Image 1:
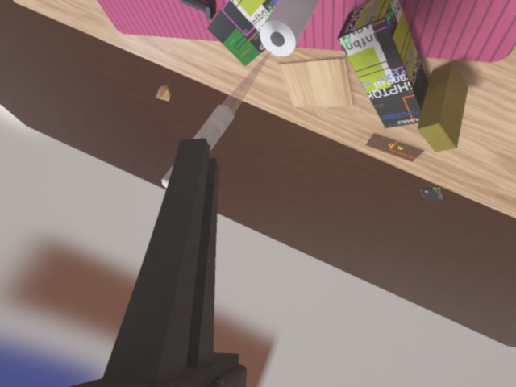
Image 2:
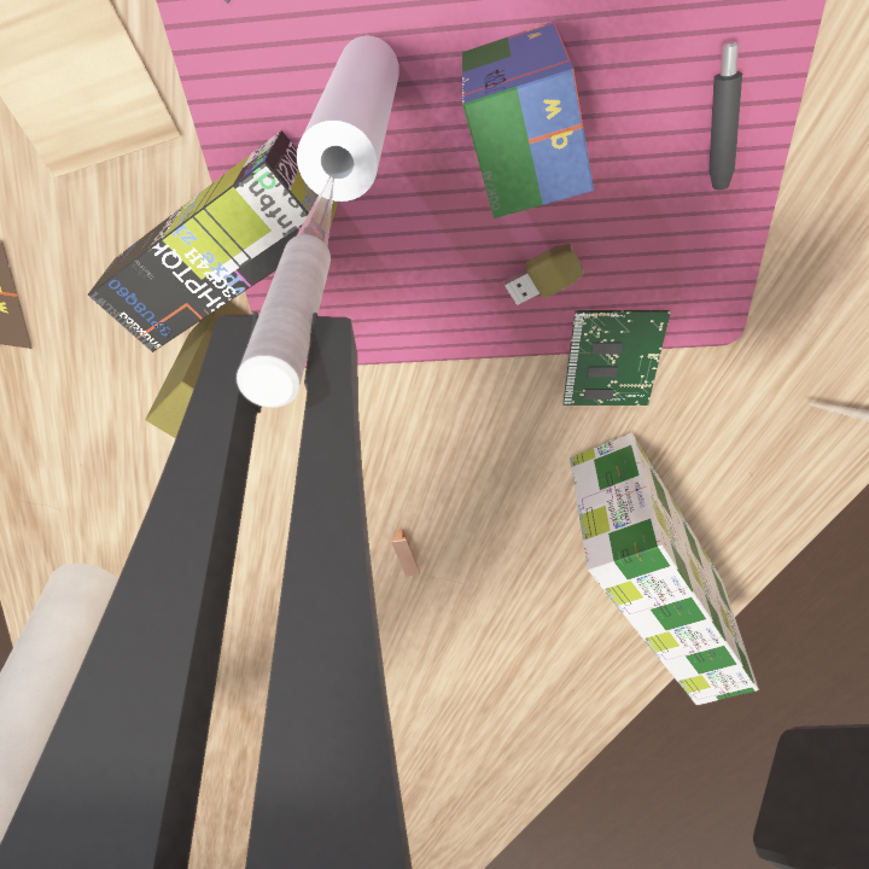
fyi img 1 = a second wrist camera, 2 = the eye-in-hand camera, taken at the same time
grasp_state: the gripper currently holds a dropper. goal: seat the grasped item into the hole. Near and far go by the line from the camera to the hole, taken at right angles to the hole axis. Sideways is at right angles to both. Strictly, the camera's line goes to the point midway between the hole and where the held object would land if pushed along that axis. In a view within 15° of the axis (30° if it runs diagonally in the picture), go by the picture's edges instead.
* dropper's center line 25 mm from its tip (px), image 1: [249, 80]
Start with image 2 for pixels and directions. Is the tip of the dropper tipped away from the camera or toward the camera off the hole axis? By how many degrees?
5° away
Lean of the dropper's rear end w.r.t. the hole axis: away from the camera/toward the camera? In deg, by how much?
5° toward
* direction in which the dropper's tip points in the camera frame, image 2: [-0.01, -0.62, 0.79]
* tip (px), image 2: [331, 178]
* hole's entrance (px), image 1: [277, 39]
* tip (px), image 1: [270, 51]
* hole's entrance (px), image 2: [337, 162]
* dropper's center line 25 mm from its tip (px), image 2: [320, 213]
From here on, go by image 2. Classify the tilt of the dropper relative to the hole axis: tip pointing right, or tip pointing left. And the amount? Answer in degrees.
1° left
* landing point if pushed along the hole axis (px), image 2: [337, 162]
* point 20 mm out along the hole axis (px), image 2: [326, 192]
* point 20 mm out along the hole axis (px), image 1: [263, 62]
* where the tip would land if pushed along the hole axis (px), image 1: [277, 39]
